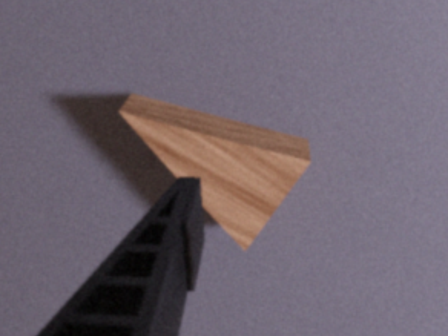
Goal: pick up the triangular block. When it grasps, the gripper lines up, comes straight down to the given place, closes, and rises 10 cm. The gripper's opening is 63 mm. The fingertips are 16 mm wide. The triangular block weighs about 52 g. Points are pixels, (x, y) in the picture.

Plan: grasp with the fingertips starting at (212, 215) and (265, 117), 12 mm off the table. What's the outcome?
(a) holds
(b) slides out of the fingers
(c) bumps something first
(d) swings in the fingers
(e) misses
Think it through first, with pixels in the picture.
Way in: clear.
The fingers overlap it by 20 mm from their tips.
Width at the pads: 48 mm
Once gripped, the pads press on it about 20° from head-on.
Weight: about 52 g
Center of mass: (227, 164), 6 mm horizontally from the middle of where it's gripped
The pads can hold that.
Answer: a
